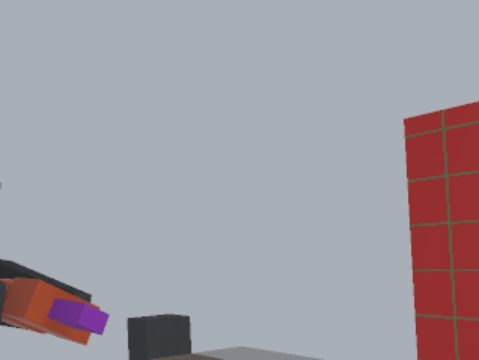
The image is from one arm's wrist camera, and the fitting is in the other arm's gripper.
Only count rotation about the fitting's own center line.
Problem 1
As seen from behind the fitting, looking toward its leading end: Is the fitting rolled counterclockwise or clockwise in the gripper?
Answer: Counterclockwise
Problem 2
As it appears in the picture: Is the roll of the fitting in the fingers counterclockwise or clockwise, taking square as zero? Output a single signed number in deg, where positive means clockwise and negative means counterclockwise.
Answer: 15
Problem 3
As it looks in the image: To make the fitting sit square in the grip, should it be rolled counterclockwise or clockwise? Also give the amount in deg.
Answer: 15° counterclockwise
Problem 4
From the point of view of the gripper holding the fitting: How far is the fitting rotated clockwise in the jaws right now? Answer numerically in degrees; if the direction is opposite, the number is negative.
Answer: -15
